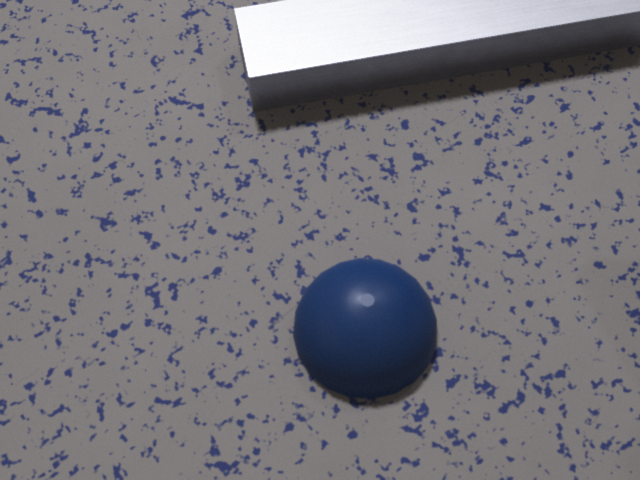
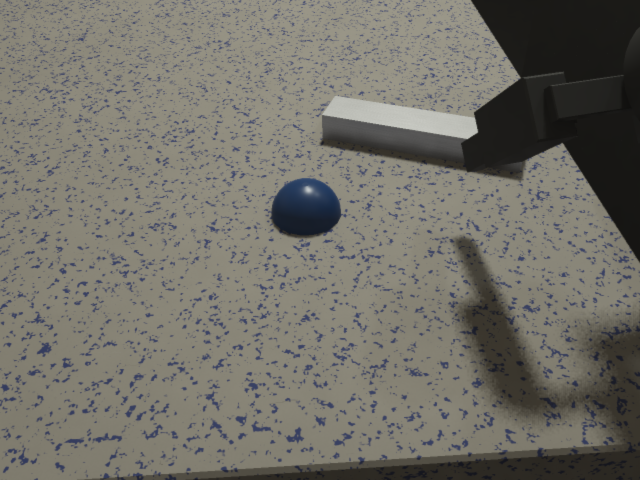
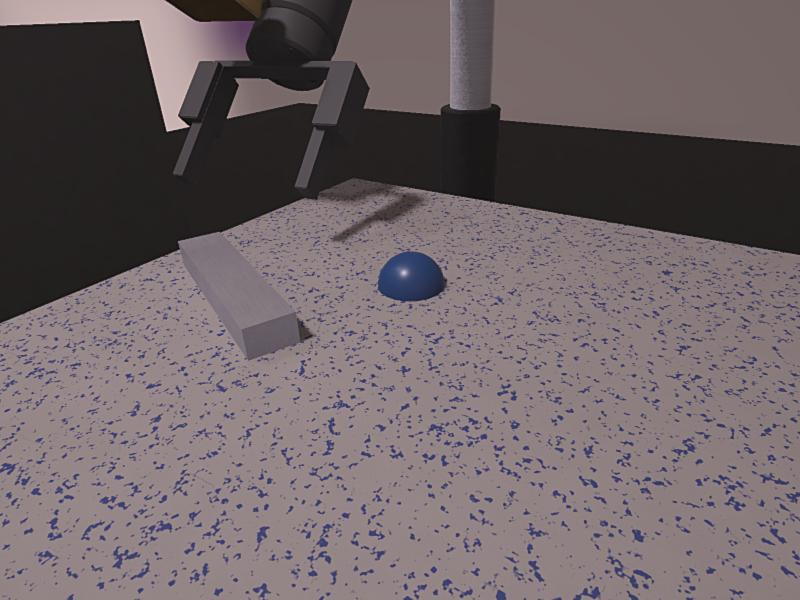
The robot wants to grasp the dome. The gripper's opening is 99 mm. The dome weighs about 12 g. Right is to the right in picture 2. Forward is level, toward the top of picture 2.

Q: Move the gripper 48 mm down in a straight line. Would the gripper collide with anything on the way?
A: Yes
